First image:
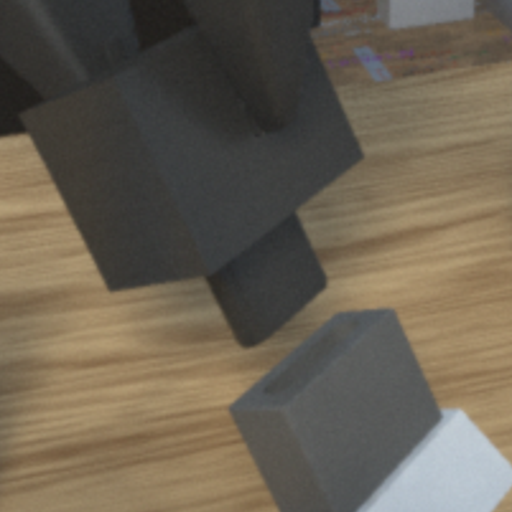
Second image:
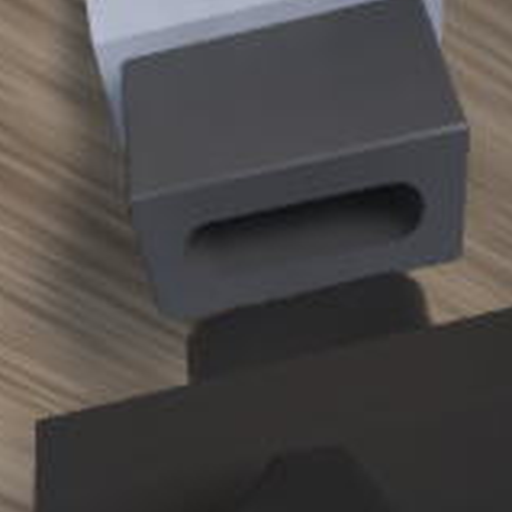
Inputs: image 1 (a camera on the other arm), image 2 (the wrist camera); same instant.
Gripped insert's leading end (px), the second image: (301, 318)
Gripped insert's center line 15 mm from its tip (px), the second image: (320, 424)
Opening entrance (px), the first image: (312, 355)
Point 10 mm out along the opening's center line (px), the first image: (290, 309)
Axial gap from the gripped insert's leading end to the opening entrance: 8.3 mm
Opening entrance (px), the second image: (302, 232)
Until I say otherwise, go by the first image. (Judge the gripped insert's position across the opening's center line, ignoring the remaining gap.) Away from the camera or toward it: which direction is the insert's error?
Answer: Away from the camera.
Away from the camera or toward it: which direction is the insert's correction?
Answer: Toward the camera.
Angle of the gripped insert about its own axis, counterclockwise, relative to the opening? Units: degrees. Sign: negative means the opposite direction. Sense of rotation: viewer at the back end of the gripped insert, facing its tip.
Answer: 3
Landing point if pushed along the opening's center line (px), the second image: (292, 265)
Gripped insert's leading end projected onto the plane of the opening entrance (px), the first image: (303, 352)
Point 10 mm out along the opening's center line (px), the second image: (315, 296)
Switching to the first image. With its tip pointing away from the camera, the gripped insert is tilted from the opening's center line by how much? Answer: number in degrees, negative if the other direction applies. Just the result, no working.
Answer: 0
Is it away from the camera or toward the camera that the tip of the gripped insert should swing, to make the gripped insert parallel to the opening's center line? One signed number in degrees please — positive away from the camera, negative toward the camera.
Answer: 0
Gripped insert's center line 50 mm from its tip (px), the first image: (172, 77)
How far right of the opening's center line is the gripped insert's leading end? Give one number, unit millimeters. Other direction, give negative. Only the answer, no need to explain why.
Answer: -1.2
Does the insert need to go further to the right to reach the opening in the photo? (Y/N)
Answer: Y
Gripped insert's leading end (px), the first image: (285, 314)
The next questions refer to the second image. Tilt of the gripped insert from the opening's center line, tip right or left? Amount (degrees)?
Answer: 0°
